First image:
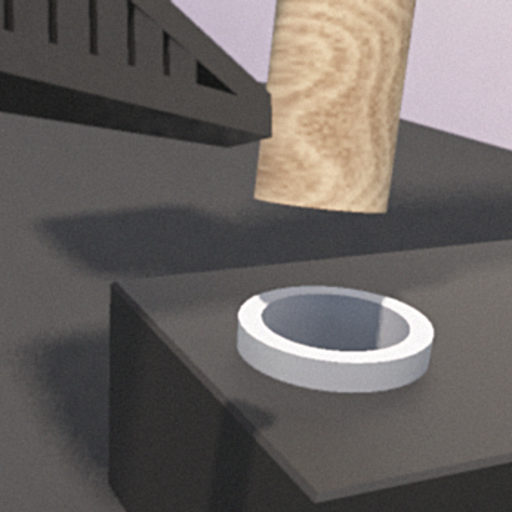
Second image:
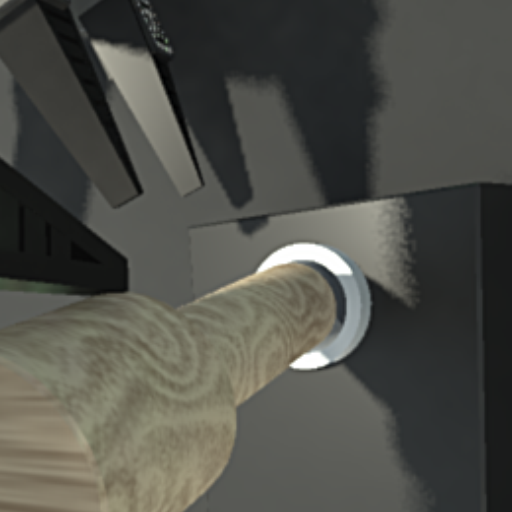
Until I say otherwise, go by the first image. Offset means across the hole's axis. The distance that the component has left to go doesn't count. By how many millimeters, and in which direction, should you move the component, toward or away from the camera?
4 mm toward the camera
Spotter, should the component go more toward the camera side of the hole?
Yes
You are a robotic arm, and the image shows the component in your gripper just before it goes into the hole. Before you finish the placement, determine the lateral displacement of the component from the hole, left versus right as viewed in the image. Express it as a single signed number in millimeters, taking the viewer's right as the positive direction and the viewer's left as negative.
-4 mm
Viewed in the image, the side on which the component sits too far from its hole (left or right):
Left
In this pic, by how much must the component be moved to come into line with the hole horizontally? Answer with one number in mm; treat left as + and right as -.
-4 mm
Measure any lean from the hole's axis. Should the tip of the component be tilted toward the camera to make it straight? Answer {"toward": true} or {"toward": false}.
{"toward": false}
